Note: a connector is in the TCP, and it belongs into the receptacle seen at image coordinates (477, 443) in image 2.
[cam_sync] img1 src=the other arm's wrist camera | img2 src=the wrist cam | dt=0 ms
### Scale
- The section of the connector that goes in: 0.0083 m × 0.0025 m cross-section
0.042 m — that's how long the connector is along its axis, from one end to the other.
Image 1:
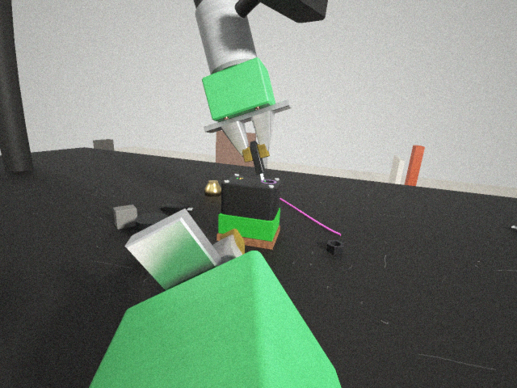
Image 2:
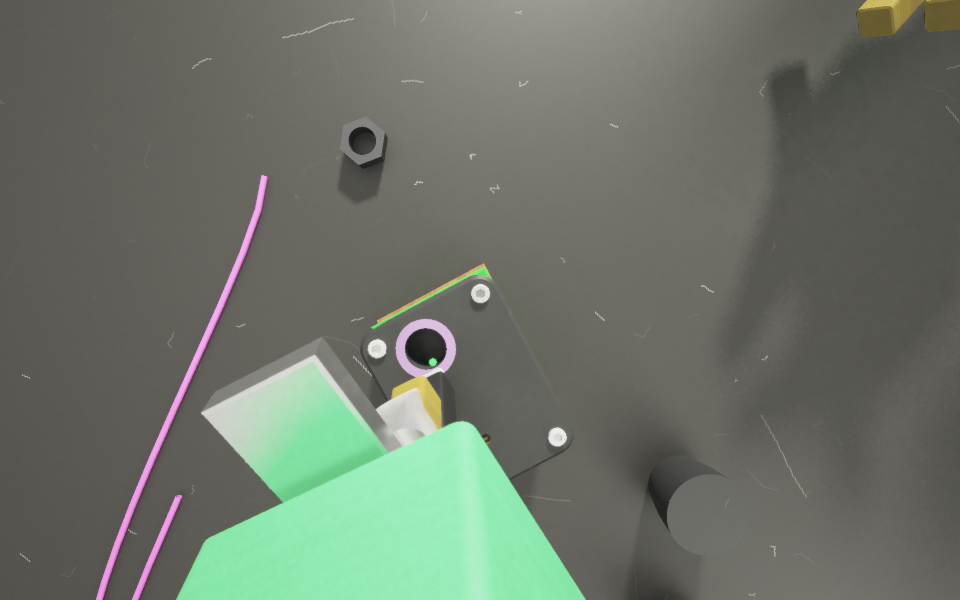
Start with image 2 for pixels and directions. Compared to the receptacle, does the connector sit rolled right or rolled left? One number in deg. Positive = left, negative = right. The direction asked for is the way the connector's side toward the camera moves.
0
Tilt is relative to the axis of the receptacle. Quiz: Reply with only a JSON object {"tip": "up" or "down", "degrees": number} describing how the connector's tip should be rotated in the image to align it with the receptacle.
{"tip": "down", "degrees": 20}
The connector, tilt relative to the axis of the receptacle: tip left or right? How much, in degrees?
3° left
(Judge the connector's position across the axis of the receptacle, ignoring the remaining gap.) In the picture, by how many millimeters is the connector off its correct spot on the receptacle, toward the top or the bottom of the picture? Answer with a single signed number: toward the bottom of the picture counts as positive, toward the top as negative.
-20.1 mm
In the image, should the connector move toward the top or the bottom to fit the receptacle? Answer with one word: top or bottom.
bottom
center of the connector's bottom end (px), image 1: [262, 179]
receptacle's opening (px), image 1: [241, 178]
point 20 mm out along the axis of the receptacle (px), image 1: [241, 160]
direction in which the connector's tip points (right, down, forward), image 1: [0.25, 0.96, 0.09]
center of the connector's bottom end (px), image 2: [430, 375]
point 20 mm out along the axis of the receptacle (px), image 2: [479, 469]
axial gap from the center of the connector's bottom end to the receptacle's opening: 0.8 mm
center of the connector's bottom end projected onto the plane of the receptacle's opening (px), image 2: [430, 375]
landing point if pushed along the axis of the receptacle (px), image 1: [262, 180]
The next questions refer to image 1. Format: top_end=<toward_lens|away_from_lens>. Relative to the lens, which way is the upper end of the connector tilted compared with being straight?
top_end=away_from_lens
